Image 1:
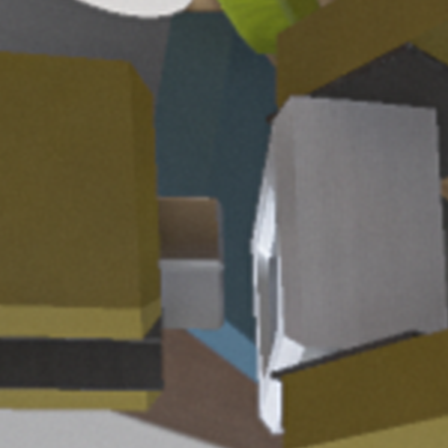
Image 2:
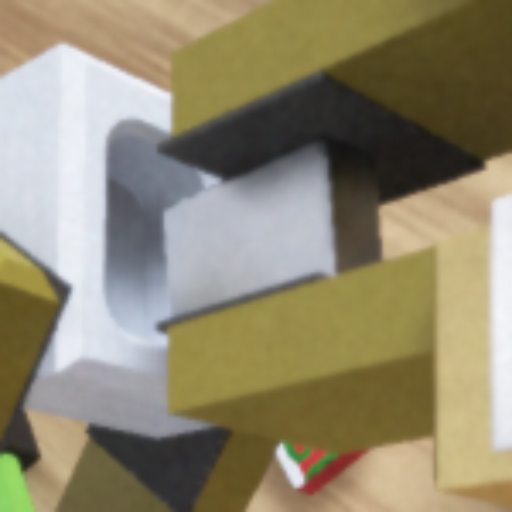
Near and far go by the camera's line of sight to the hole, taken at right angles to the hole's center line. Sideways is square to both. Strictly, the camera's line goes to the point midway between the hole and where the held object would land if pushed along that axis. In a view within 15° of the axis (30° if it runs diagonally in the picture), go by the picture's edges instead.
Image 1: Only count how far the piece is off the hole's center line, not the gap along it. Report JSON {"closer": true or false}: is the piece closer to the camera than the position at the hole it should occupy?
{"closer": true}
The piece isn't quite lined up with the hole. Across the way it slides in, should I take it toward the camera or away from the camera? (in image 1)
away
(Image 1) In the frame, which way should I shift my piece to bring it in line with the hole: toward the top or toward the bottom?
bottom
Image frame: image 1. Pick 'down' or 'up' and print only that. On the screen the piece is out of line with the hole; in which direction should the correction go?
down
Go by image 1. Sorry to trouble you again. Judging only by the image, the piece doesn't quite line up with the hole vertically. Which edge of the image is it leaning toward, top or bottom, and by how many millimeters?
Top, 1.9 mm
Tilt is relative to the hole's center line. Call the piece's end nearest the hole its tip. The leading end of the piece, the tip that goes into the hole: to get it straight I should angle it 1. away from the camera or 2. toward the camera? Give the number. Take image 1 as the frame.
1
